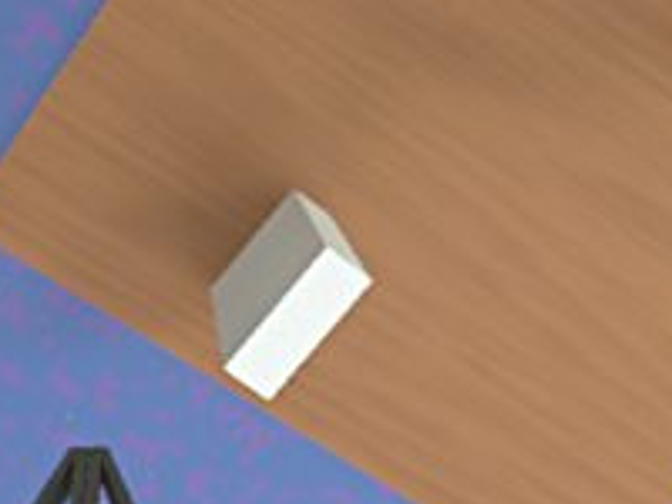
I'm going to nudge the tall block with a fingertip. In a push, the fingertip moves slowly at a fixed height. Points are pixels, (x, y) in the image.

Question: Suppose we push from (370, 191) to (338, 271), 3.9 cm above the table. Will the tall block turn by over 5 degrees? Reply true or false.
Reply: true
